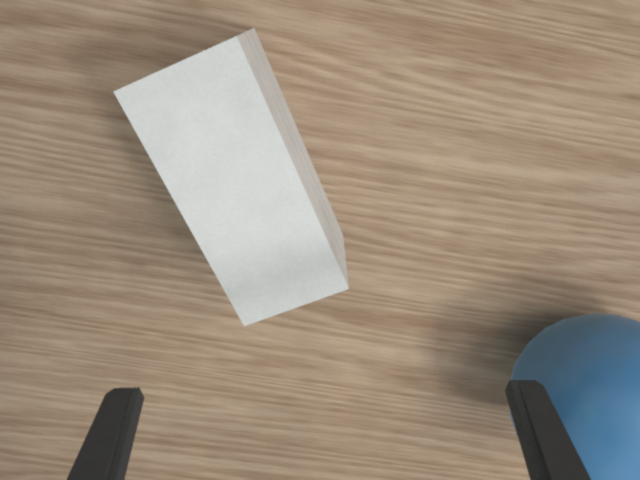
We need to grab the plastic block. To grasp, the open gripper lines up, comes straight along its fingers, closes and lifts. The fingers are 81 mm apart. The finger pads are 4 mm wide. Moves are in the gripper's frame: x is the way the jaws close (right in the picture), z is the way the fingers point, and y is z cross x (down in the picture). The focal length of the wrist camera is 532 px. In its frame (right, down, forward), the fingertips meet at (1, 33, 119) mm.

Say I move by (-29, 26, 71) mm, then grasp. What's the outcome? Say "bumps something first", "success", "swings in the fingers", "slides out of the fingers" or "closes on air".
success

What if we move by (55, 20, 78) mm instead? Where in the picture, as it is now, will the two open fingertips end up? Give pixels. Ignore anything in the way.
(362, 218) and (592, 213)

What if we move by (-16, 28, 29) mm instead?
(135, 353) and (407, 348)

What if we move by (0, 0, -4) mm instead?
(136, 409) and (510, 402)

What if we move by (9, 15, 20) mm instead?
(205, 353) and (505, 347)

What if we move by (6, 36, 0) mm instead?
(199, 459) and (498, 454)

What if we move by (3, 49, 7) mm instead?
(200, 455) and (473, 450)

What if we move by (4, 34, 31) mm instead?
(204, 357) and (466, 352)

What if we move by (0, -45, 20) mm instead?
(107, 176) and (532, 168)
